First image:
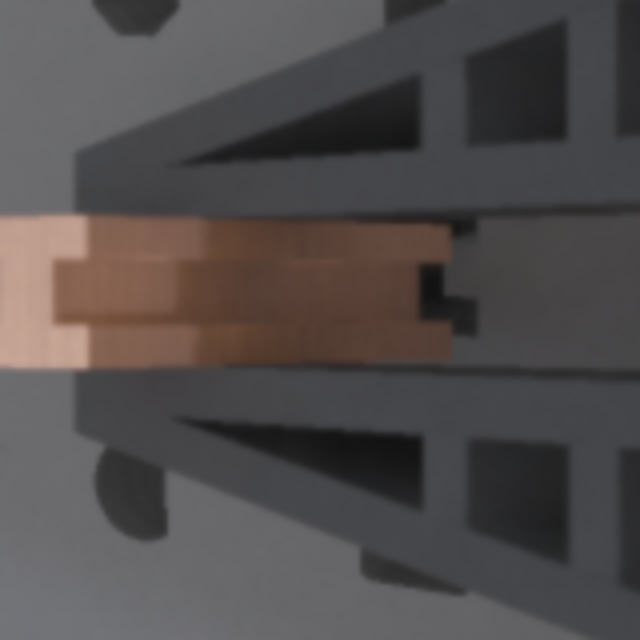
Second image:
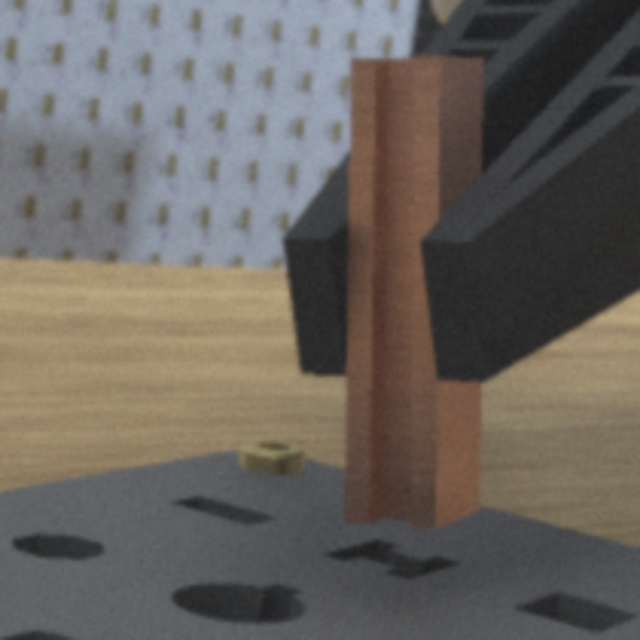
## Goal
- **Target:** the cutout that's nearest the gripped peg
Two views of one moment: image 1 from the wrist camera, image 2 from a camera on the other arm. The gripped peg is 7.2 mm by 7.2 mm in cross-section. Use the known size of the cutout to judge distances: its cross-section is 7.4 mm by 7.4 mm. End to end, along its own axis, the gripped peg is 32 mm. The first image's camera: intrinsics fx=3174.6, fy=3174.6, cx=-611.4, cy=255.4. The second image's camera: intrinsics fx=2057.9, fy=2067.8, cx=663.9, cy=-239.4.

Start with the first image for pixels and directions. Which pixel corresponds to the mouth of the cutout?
(415, 265)
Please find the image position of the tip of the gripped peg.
(391, 292)
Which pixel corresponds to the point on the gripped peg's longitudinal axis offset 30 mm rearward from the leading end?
(54, 292)
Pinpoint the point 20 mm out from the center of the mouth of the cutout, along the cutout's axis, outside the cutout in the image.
(217, 322)
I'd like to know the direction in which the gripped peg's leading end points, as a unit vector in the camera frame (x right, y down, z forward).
[0.75, 0.01, 0.66]
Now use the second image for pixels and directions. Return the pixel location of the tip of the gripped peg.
(413, 516)
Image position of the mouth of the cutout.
(392, 558)
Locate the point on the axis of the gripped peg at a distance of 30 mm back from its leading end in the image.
(417, 89)
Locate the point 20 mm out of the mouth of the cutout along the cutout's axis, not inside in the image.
(436, 273)
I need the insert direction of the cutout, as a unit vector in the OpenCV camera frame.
[-0.14, 0.98, -0.14]
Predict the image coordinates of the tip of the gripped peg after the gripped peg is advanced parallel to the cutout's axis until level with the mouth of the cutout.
(406, 561)
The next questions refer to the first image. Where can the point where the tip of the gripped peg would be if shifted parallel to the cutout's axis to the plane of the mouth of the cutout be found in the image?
(420, 283)
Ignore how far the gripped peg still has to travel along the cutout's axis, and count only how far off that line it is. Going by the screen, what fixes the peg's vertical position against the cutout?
Bring it higher
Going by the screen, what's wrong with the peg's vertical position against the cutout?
It's low
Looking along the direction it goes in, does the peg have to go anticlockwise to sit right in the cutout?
No
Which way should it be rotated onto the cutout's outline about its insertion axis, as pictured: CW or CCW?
CW
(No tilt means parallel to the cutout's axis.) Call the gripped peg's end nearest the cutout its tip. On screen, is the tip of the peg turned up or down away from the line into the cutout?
down
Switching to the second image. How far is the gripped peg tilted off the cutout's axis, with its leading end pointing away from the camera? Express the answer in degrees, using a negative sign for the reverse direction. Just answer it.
-2.2
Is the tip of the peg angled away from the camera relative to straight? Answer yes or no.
no
